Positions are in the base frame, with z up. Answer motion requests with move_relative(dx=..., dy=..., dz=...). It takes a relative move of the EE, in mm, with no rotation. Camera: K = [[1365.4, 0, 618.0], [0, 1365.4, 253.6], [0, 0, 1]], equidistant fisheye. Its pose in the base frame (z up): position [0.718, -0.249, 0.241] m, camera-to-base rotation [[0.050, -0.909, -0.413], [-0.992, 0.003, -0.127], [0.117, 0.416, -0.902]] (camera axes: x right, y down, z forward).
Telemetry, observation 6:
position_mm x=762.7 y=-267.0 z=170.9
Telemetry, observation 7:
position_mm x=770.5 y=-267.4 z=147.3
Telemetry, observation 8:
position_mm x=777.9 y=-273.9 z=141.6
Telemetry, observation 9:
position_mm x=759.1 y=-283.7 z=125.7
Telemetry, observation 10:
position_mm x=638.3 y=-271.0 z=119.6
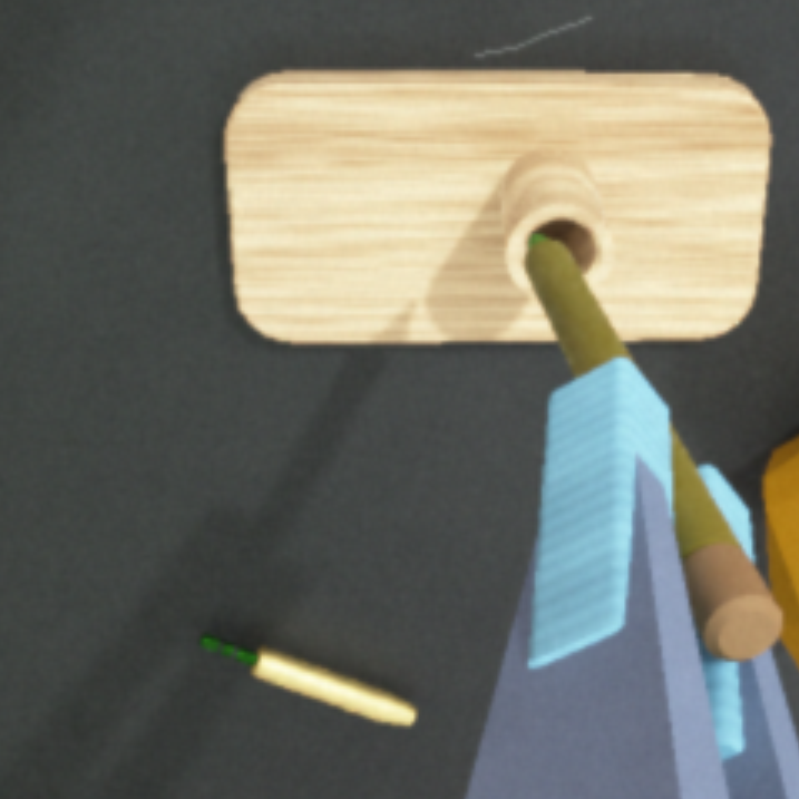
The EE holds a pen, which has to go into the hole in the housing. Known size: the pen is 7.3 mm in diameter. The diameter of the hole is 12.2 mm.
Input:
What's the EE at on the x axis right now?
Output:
638.3

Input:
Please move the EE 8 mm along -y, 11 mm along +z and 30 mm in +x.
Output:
move_relative(dx=30.0, dy=-8.0, dz=11.0)
